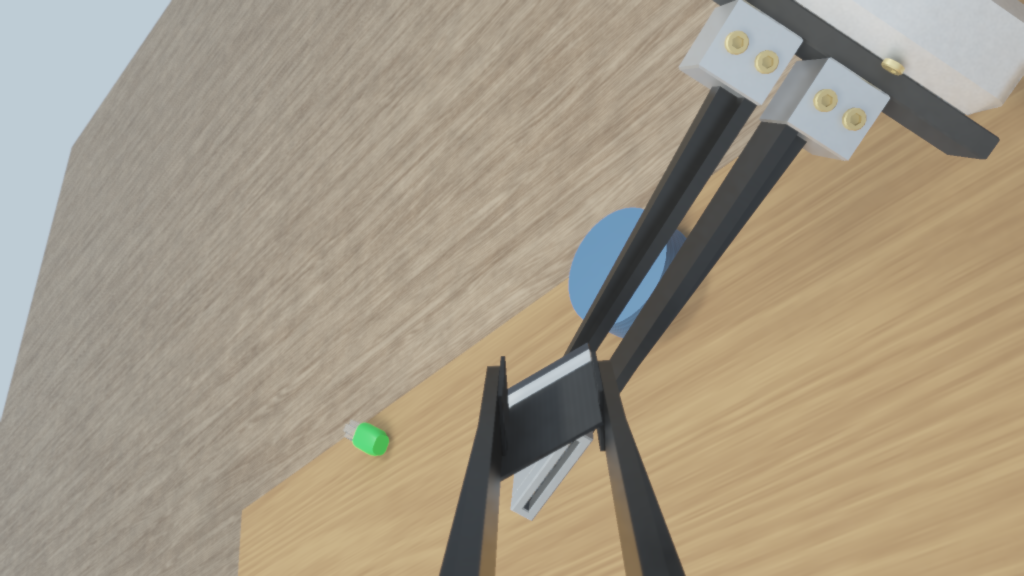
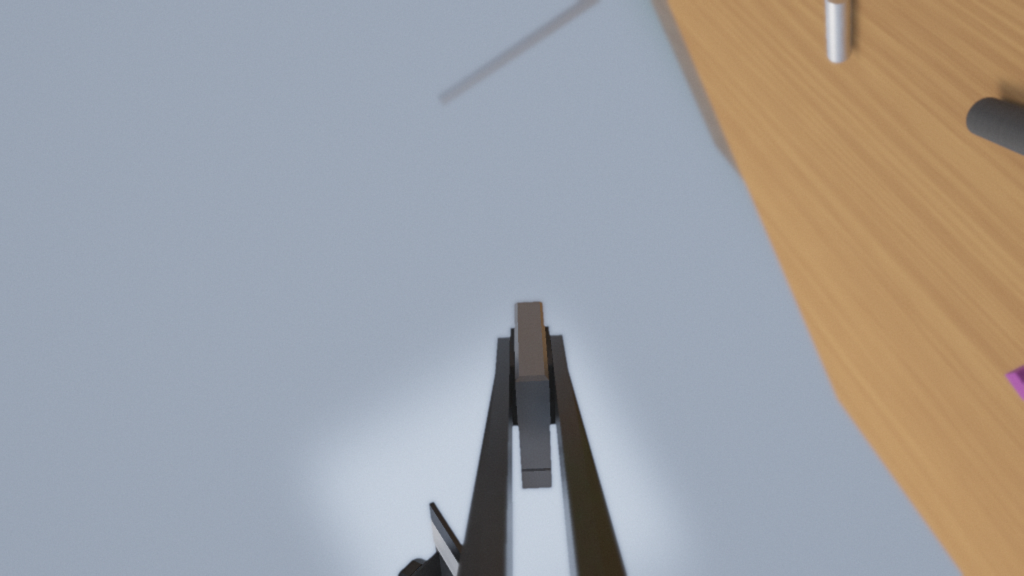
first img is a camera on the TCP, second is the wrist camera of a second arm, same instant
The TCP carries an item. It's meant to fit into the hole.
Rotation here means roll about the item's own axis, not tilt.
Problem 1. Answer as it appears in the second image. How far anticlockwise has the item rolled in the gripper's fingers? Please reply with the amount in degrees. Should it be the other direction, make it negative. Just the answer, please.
-29
